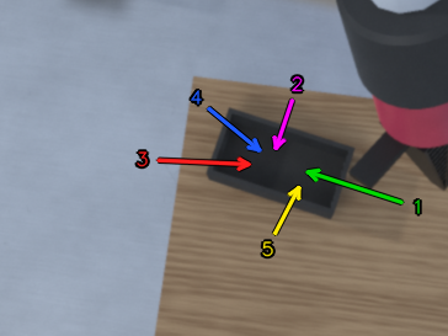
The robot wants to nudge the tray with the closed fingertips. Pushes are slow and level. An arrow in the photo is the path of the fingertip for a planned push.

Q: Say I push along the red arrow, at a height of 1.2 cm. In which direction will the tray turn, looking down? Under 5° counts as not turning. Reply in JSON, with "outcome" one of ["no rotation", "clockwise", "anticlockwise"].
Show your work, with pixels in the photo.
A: The push goes from [158, 160] to [248, 164].
In the photo, it goes mostly right.
The center of mass is at [280, 165].
The push's line passes through the center of mass.
Pushing right, through the center of mass, slides it with almost no turn.
Answer: {"outcome": "no rotation"}
